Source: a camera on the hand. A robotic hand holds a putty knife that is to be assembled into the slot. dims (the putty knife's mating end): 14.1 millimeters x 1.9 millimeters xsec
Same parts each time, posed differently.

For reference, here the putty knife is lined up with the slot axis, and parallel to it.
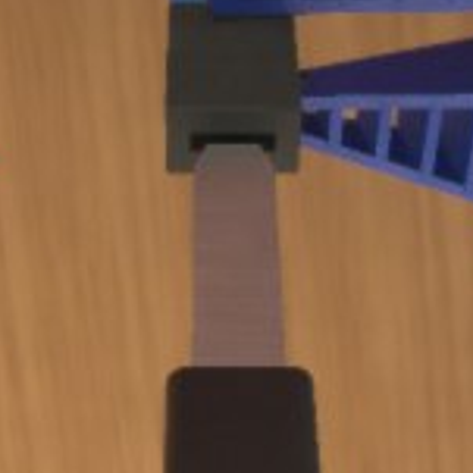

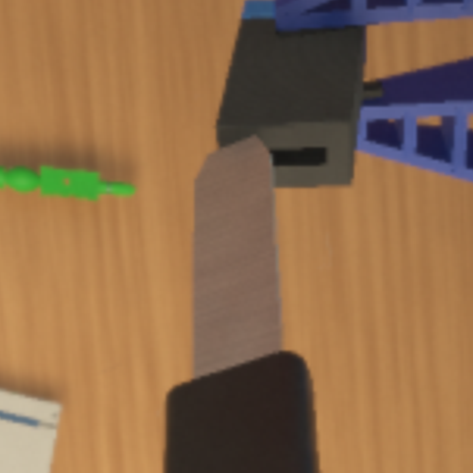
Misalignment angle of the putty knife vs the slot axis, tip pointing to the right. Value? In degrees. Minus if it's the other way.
-7.5
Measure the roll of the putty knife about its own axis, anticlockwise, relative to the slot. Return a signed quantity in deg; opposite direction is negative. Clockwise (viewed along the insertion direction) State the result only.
+15.1
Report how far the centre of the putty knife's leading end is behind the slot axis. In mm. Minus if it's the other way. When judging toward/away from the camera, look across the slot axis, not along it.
-0.7
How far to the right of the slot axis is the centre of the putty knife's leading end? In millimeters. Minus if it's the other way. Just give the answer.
-9.5

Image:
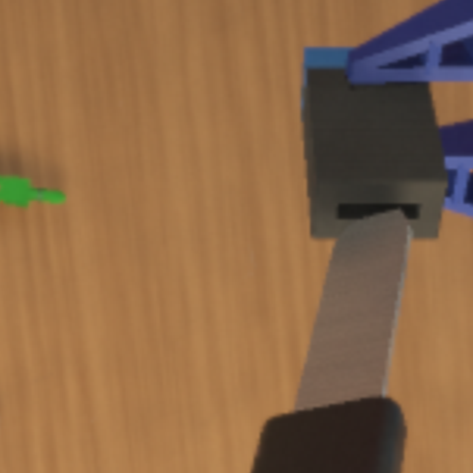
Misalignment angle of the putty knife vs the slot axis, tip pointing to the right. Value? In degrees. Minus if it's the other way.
+9.2
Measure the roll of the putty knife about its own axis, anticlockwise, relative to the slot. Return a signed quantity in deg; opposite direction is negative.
+20.8
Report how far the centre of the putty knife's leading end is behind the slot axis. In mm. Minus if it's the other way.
-0.1
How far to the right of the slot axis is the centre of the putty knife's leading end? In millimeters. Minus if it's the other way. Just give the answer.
-0.5

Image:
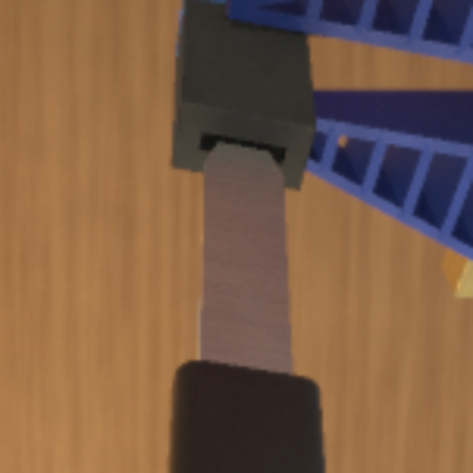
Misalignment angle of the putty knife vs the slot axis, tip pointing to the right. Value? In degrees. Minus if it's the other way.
+0.4
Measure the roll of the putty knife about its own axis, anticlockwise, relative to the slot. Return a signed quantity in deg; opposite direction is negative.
0.0
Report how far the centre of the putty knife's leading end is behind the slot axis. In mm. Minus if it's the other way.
-0.1
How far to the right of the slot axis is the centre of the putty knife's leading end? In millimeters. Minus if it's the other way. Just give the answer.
0.0

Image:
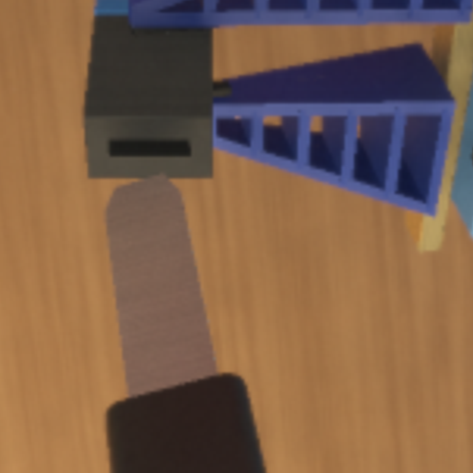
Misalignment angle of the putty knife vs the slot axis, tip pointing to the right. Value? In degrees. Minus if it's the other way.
-6.6
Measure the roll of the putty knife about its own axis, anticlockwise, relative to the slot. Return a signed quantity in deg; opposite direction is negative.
+12.3
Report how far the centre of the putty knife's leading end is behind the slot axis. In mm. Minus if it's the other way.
-0.5
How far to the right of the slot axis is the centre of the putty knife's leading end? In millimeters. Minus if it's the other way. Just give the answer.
-1.5

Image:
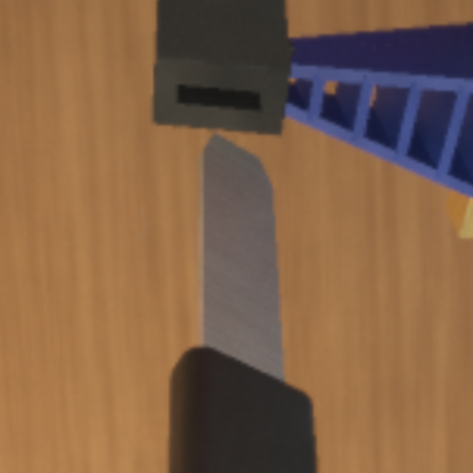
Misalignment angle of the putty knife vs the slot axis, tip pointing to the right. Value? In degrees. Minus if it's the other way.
0.0
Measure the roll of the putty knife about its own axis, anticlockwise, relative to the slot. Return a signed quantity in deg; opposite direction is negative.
-24.3
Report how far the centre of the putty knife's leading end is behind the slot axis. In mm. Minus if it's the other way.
+4.1
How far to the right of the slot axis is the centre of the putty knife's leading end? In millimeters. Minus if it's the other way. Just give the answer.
+2.6

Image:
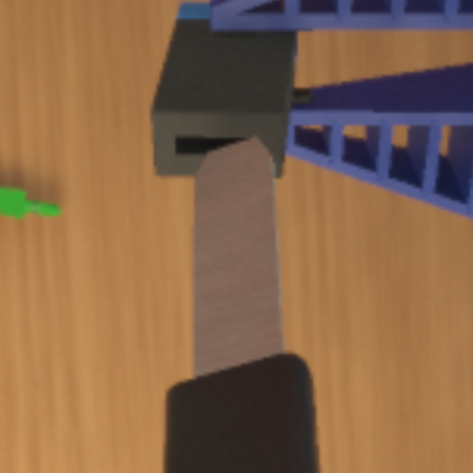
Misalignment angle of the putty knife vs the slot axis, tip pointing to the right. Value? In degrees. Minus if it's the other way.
-6.4
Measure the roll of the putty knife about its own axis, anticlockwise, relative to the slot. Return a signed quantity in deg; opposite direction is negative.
+17.0
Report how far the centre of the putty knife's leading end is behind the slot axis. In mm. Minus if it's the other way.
-3.9
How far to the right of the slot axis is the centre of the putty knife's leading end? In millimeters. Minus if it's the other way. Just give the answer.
+2.8

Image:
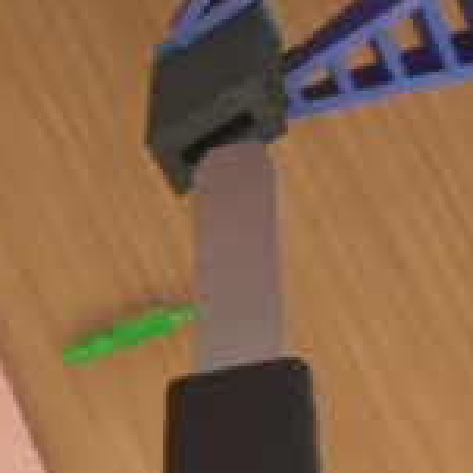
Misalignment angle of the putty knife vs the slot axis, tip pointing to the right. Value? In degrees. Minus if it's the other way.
-0.7
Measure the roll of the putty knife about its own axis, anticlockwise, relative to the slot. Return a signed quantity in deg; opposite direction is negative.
-18.2
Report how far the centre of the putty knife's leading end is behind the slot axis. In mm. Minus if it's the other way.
-3.3
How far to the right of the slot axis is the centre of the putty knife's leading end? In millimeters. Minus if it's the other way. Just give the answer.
+3.2
